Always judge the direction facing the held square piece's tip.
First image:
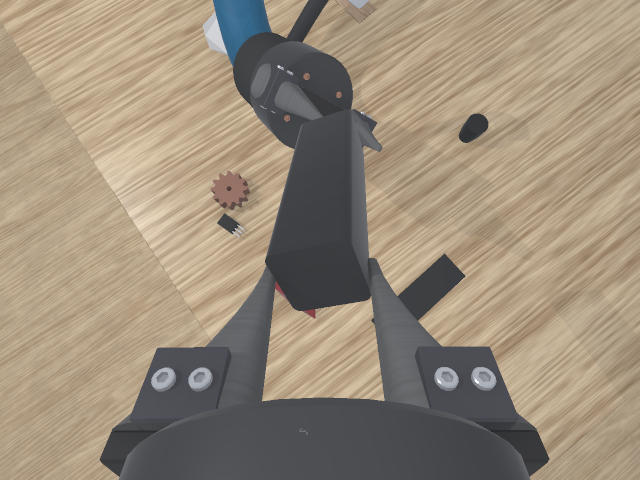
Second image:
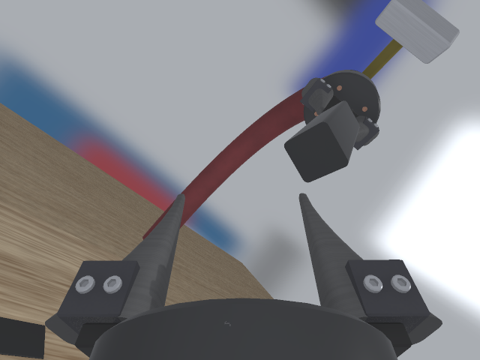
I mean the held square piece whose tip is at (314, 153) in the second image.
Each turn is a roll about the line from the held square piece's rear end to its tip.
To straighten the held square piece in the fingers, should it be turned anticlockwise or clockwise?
Anticlockwise
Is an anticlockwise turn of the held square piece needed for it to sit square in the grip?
Yes
